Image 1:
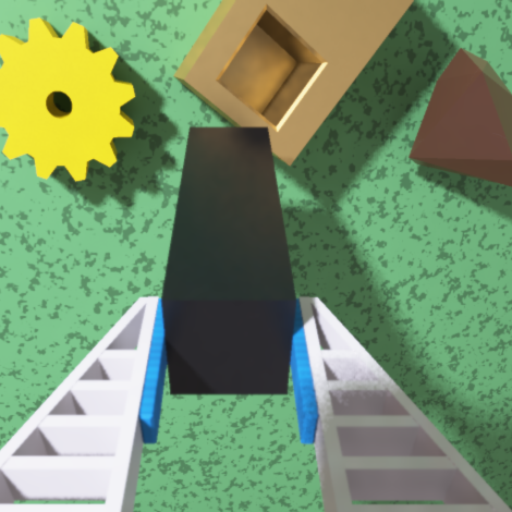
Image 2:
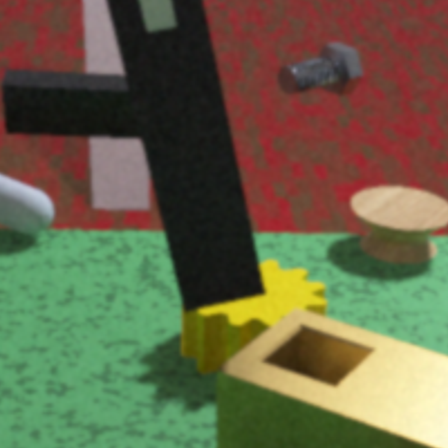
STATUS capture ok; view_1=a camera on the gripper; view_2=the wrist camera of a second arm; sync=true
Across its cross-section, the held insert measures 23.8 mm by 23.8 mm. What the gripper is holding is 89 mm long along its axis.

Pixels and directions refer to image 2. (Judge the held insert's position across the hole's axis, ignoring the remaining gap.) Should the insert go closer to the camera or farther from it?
Closer
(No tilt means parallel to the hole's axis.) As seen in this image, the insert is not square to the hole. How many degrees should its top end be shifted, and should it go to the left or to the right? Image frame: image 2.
14 degrees, to the right
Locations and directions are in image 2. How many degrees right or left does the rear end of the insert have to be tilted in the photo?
14° right.
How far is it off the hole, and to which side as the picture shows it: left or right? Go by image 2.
29 mm to the left
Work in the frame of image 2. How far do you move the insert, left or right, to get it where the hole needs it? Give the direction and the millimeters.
29 mm right
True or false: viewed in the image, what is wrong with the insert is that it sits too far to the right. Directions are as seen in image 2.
False
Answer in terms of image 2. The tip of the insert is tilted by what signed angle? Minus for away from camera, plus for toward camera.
+8°
